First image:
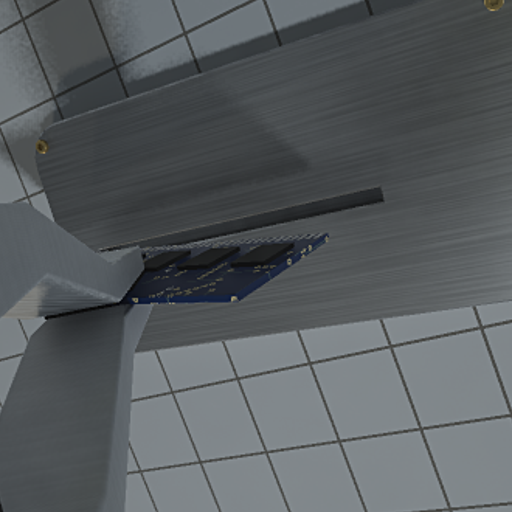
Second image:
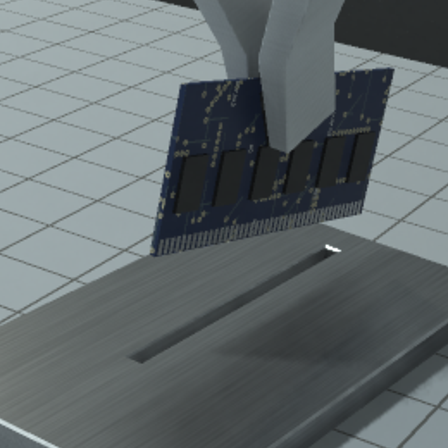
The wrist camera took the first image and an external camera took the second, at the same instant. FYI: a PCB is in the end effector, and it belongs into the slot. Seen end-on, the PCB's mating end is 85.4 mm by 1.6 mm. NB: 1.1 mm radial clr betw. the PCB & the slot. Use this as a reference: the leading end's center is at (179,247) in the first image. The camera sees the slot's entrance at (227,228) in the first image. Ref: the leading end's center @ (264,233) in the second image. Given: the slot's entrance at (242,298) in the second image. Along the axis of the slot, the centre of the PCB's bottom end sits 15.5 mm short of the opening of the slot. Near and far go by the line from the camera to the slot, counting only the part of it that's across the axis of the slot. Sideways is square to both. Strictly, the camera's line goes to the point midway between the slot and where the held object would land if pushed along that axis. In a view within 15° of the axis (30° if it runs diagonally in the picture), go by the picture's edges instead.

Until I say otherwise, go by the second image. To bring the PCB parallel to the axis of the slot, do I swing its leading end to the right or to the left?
Right
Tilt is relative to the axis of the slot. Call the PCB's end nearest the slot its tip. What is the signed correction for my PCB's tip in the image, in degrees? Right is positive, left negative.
4°
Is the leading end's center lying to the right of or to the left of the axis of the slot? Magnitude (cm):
Right, 0.3 cm
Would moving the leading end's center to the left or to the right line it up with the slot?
Left
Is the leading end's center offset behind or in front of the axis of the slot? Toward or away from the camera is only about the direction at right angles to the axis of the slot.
Behind
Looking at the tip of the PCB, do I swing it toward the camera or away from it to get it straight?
Away
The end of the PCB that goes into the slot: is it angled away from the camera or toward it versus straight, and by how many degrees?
Toward the camera, 7°
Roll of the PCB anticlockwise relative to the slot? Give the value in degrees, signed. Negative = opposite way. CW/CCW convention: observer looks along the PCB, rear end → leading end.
-5
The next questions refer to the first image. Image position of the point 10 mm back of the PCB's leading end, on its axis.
(155,259)
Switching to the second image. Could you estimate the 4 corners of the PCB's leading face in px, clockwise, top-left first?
(155,254), (352,213), (357,215), (160,256)
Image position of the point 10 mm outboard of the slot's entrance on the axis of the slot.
(246,261)
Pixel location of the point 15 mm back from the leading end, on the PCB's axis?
(276,173)
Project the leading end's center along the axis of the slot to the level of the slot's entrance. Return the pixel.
(256,291)
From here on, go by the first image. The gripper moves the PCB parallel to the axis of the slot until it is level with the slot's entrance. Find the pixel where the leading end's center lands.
(207,232)
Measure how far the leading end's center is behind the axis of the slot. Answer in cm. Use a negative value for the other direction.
+0.6
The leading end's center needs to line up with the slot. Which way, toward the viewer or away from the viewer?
Toward
